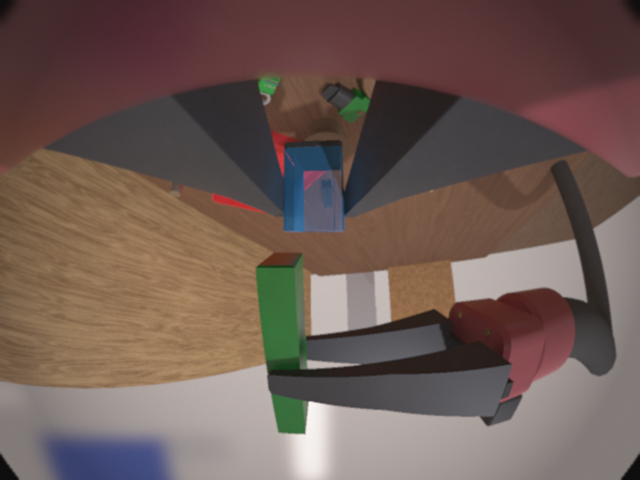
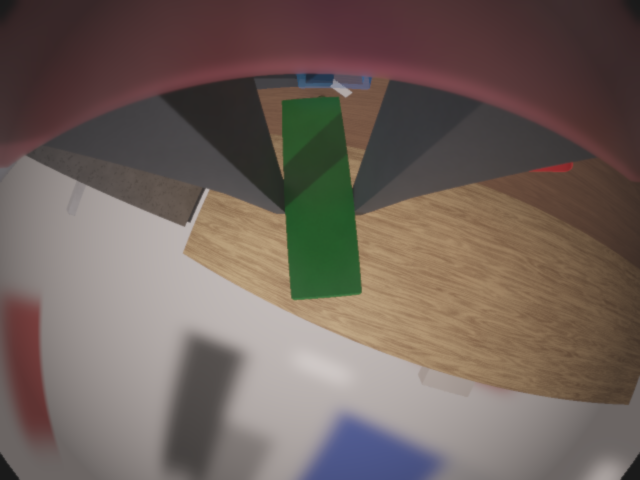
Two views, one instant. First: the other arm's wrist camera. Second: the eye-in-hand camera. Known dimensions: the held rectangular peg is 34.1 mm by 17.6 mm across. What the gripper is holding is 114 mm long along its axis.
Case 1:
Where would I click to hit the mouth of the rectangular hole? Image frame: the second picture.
[334, 72]

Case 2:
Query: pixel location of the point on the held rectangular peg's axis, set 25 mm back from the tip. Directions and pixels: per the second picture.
[313, 137]

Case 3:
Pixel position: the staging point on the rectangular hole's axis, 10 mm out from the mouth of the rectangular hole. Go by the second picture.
[334, 84]

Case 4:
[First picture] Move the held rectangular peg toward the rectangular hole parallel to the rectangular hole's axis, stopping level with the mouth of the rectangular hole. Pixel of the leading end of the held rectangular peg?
[281, 231]

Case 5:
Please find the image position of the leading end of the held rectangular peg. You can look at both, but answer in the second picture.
[310, 105]

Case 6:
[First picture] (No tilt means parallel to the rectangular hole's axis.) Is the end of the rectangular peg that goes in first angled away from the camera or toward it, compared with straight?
toward

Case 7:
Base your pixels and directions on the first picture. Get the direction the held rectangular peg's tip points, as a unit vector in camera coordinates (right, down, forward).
[-0.02, -0.99, -0.12]

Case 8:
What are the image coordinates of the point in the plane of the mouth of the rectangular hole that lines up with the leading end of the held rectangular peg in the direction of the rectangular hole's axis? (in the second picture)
[311, 90]

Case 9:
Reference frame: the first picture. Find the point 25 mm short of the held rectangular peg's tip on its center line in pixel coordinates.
[284, 304]

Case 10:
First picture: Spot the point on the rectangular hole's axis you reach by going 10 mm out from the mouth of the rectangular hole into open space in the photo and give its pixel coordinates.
[317, 249]

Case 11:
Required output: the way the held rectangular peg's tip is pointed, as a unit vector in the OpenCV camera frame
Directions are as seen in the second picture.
[-0.08, -0.99, 0.11]

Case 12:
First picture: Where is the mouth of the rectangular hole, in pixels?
[317, 231]

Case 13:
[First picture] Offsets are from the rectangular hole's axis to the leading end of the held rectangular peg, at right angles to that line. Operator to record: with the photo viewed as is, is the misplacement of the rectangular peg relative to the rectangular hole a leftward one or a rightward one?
Leftward

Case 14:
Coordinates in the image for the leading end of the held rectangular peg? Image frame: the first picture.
[281, 257]

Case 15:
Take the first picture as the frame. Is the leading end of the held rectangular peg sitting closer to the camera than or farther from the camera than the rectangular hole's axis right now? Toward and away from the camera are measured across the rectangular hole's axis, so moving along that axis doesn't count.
Closer
